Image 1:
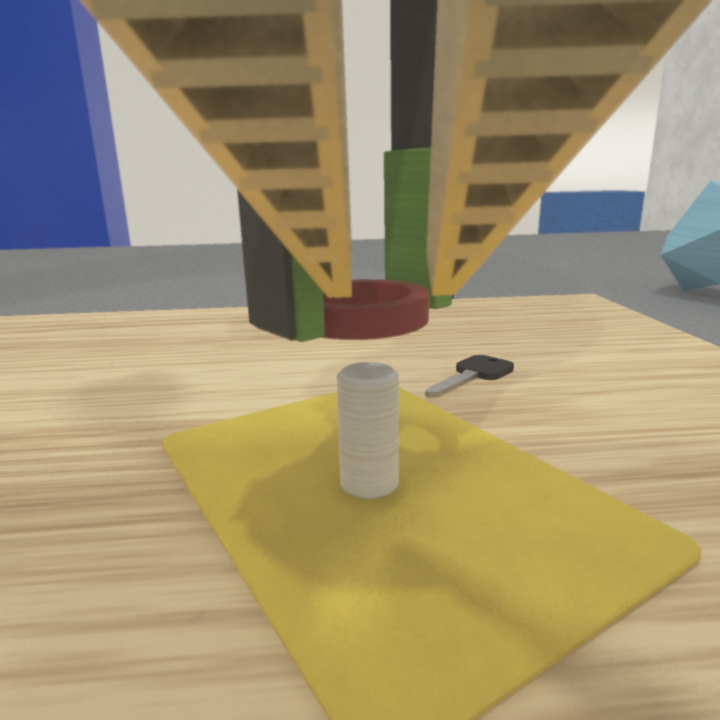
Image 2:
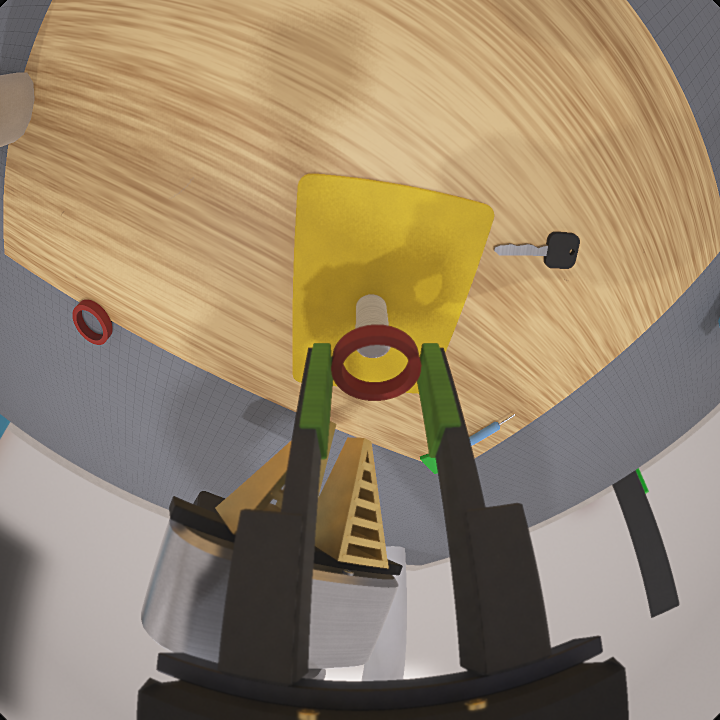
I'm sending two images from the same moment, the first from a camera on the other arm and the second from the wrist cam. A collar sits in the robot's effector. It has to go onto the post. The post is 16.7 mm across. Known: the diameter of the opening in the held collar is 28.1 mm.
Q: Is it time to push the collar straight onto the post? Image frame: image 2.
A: Yes. It's lined up and straight, so push it straight on.
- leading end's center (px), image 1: x=358, y=320
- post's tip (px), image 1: x=367, y=370
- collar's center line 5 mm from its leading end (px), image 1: x=358, y=301
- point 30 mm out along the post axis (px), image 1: x=365, y=257
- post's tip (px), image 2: x=373, y=346
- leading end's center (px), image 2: x=375, y=359
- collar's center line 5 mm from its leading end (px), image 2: x=376, y=367
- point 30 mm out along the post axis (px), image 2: x=375, y=395
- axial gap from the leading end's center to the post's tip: 13 mm
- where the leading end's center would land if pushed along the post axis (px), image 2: x=374, y=340
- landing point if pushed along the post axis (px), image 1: x=359, y=366
